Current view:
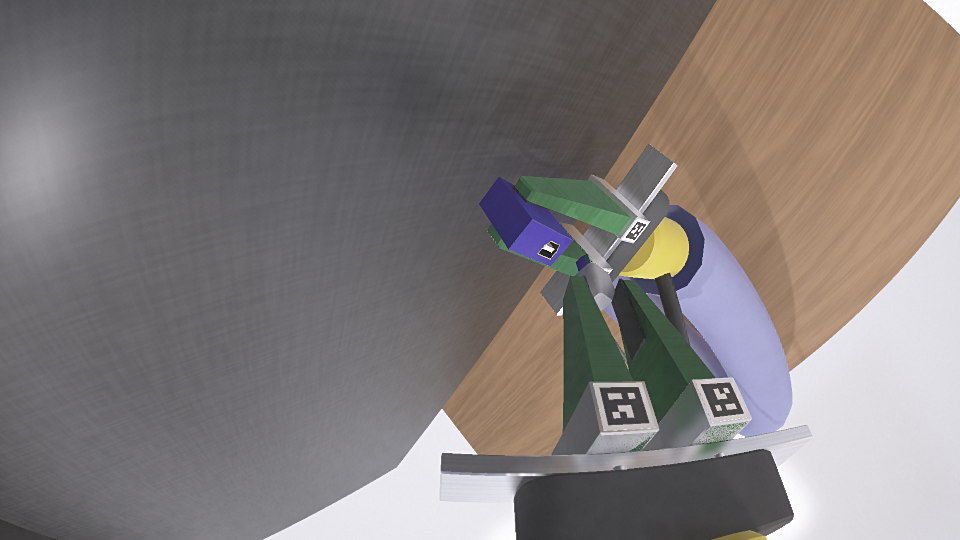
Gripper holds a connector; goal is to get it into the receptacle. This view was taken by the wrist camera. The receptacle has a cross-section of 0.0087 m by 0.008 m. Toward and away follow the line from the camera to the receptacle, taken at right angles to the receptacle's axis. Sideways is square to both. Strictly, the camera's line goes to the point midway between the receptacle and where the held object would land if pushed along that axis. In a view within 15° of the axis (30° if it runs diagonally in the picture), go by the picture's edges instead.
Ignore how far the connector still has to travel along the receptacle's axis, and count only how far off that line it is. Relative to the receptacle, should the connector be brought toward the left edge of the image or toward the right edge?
It should be brought toward the left edge.
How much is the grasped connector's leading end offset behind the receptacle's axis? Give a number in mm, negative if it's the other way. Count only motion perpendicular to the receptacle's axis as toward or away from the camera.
+19.1
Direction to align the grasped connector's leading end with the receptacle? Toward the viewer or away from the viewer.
Toward
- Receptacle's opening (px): [549, 249]
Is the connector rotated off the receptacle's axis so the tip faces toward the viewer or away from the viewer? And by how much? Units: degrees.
17° away
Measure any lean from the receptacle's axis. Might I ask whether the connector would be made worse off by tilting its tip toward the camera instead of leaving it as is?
No
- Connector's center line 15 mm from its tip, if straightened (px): [602, 281]
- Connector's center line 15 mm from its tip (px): [592, 280]
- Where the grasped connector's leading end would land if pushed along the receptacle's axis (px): [581, 255]
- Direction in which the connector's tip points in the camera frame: [-0.01, -0.61, 0.79]
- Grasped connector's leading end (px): [586, 260]
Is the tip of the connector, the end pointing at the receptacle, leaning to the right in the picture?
Yes
